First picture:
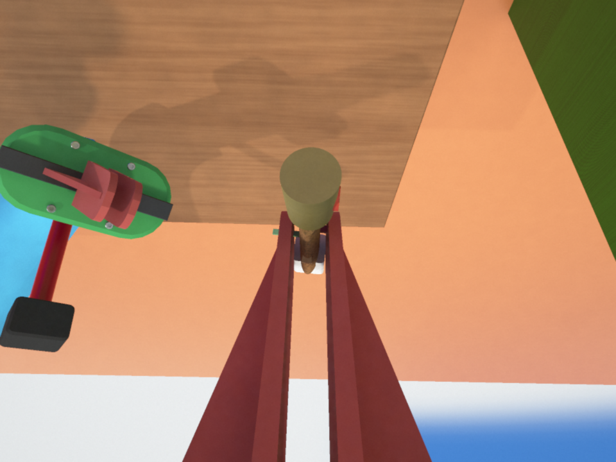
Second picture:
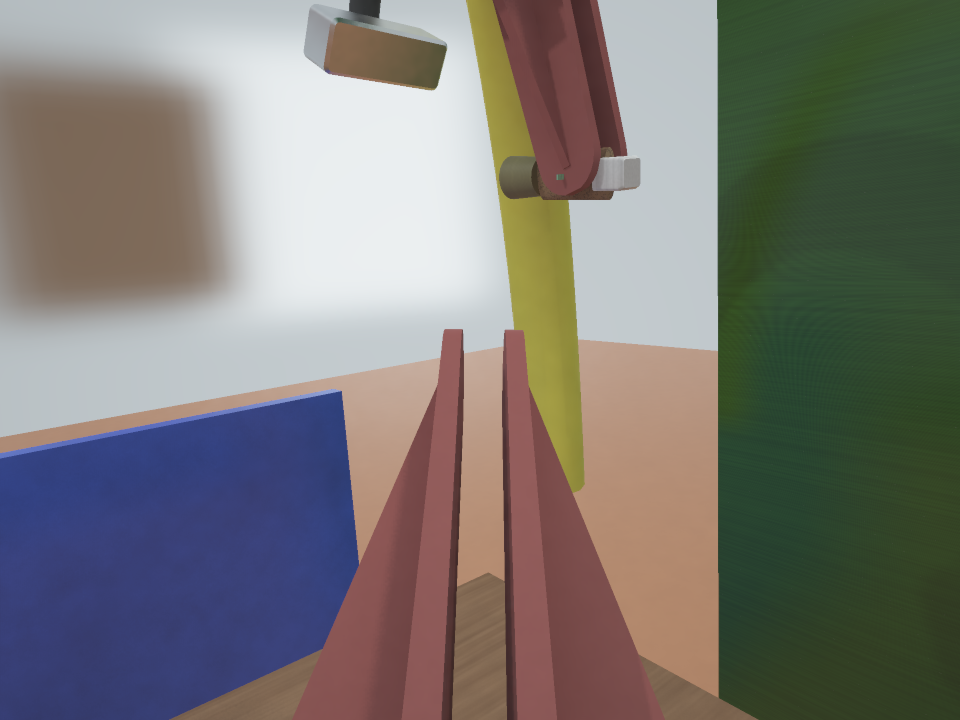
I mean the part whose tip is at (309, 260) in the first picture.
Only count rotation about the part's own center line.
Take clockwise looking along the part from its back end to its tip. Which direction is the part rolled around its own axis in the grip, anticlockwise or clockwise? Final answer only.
clockwise

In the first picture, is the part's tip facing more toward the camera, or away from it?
away
